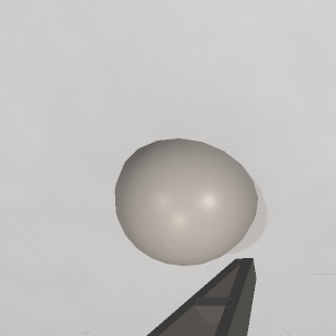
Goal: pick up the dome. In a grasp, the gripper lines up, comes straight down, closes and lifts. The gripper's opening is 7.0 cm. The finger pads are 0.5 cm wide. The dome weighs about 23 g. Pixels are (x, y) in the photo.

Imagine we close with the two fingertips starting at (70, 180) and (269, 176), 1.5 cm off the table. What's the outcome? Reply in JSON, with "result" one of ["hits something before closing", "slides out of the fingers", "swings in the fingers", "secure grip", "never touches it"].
{"result": "slides out of the fingers"}
